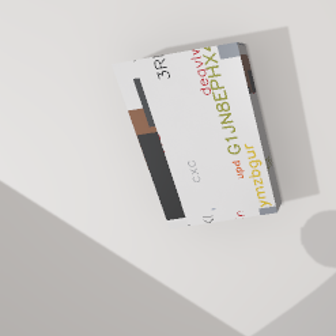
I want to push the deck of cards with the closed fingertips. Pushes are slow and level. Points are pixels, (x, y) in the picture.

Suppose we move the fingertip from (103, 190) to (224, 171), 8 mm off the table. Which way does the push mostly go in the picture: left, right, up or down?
right

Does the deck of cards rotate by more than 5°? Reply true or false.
true
